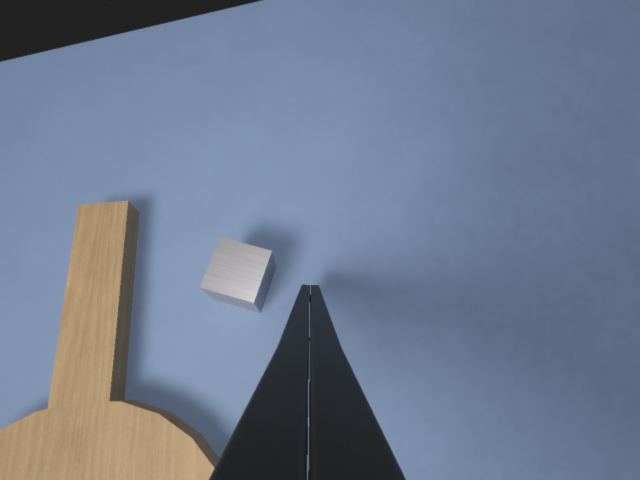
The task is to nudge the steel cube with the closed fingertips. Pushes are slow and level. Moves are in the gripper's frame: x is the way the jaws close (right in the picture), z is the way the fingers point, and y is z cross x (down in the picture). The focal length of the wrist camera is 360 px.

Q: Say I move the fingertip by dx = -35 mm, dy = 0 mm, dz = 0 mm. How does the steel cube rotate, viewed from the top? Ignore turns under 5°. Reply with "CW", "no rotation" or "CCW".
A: CW

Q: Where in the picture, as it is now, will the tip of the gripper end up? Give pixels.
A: [239, 296]

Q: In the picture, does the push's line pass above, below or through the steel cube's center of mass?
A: Below it

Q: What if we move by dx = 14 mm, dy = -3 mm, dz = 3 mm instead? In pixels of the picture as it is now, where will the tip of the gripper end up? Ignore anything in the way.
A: [338, 287]
